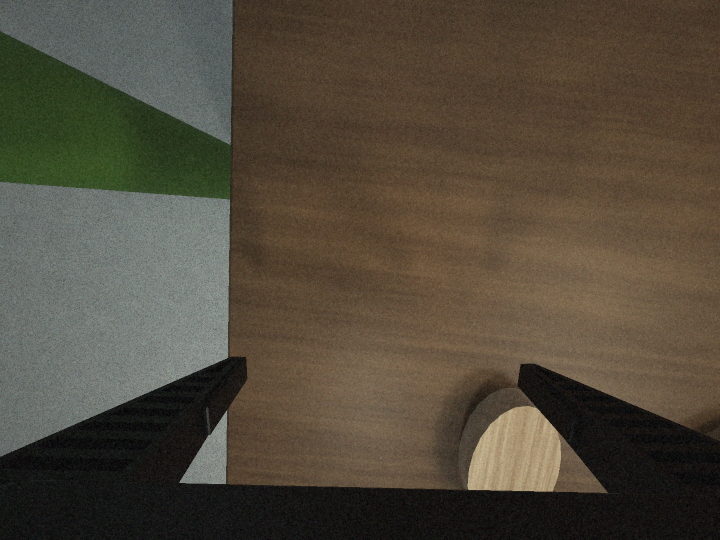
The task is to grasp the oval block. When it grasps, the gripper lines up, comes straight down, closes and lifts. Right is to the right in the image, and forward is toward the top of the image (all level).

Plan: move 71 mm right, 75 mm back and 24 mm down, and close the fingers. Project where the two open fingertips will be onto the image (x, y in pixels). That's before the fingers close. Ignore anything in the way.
[413, 474] and [613, 478]

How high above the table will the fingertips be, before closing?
18 mm

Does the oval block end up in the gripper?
No
